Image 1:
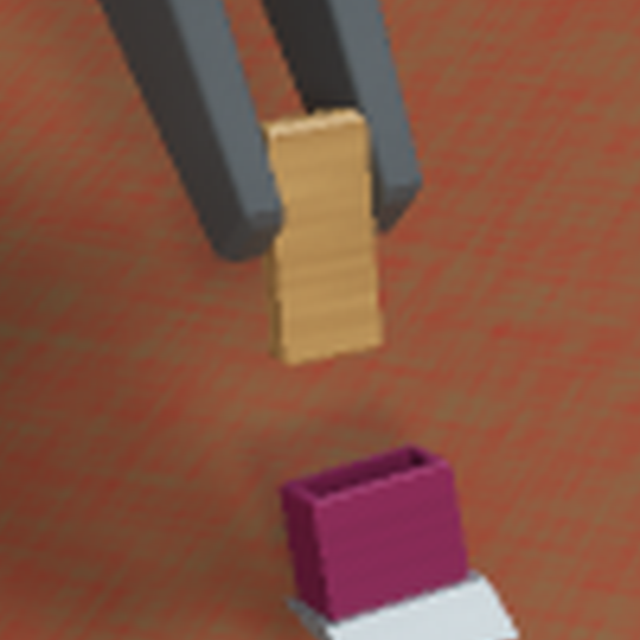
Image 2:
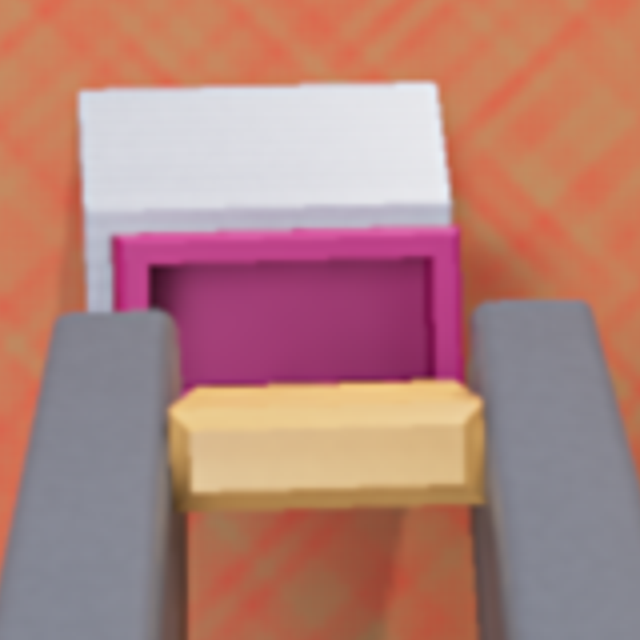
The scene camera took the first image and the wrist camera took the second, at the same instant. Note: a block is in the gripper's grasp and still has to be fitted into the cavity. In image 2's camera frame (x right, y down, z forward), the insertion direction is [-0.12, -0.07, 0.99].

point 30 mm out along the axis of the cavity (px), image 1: (327, 257)
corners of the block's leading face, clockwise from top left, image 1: (280, 361), (363, 345), (372, 350), (288, 366)
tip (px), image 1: (326, 356)
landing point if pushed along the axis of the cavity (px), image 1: (344, 464)

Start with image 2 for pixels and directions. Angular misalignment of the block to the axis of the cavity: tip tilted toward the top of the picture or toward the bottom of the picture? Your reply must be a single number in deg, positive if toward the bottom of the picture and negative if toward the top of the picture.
1.5

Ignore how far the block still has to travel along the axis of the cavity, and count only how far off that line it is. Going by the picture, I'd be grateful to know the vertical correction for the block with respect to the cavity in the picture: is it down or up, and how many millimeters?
Up, 5.1 mm

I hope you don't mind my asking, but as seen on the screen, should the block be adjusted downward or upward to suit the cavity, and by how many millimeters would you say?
Upward, 5.1 mm

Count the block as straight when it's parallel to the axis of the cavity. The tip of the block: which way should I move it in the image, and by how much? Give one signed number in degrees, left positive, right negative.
5.2°

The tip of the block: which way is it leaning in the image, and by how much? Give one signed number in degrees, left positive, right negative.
-5.2°
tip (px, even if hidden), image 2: (326, 426)
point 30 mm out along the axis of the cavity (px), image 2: (341, 344)
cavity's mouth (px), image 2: (292, 323)
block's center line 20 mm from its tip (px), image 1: (315, 210)
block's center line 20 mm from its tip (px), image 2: (327, 444)
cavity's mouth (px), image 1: (364, 472)
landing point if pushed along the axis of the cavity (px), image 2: (303, 409)

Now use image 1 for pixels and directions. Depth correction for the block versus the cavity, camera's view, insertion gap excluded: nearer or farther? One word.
nearer
